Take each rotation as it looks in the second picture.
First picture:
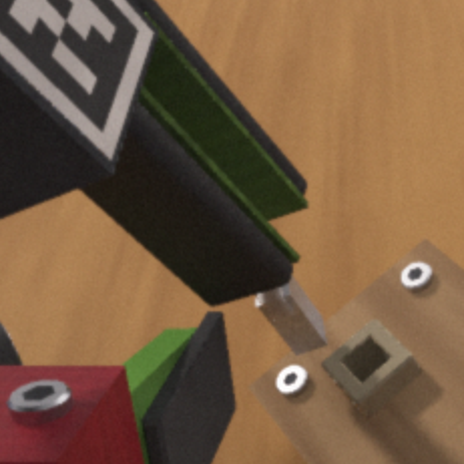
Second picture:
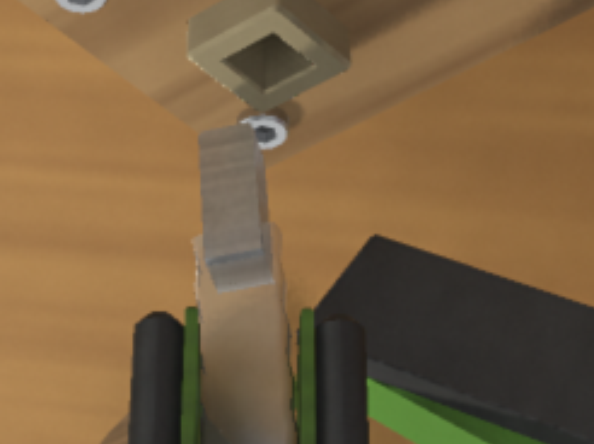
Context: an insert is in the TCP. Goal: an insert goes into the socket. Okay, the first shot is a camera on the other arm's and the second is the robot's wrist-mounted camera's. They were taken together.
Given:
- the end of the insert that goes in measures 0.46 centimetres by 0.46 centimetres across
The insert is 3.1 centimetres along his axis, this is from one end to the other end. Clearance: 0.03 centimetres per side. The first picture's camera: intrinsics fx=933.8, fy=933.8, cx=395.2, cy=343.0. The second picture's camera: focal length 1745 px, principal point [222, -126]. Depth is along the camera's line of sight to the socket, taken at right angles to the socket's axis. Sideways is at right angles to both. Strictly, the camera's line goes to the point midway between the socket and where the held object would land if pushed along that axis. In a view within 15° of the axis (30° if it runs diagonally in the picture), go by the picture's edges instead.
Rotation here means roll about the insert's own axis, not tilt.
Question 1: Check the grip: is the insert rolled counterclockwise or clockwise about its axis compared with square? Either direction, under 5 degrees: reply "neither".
Counterclockwise
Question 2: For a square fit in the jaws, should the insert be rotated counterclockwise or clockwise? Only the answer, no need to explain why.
Clockwise
